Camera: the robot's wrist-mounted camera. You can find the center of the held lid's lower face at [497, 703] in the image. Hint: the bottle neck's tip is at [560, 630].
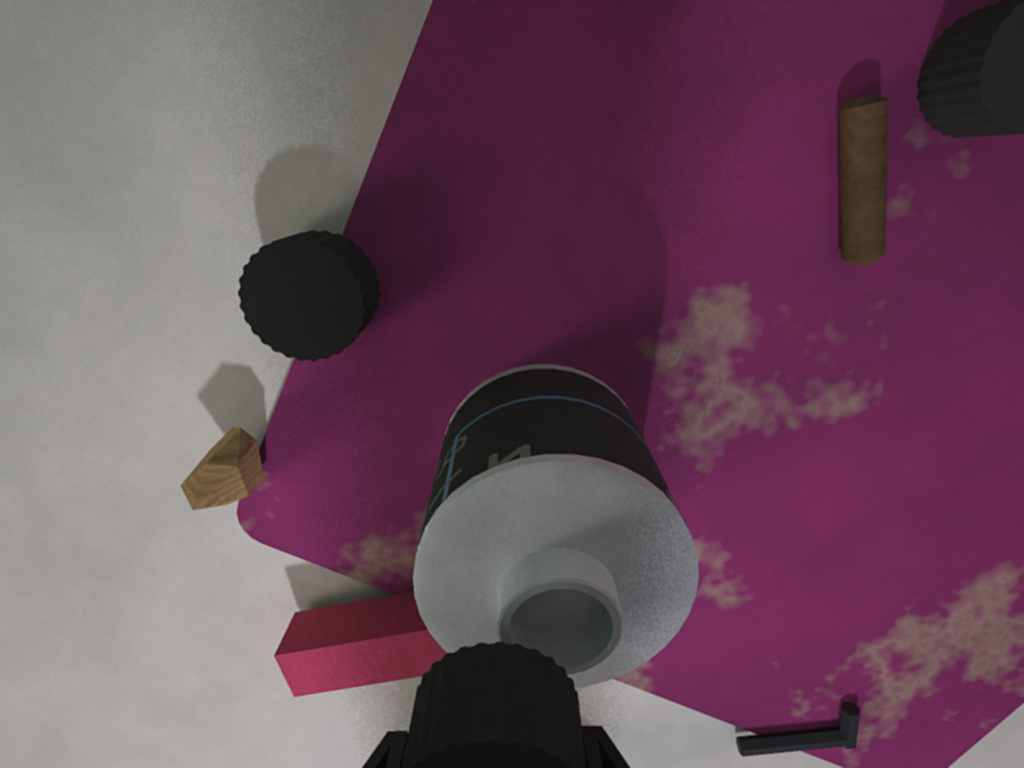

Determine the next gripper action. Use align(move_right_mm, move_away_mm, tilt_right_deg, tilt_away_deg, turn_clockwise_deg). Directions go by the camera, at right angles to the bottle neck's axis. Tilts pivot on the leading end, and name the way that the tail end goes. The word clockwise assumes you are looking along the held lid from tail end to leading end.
align(13.1, -10.1, 1, 0, 0)
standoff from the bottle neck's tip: 7.7 mm
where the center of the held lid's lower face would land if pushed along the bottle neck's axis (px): [497, 670]
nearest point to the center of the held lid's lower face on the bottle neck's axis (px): [564, 662]
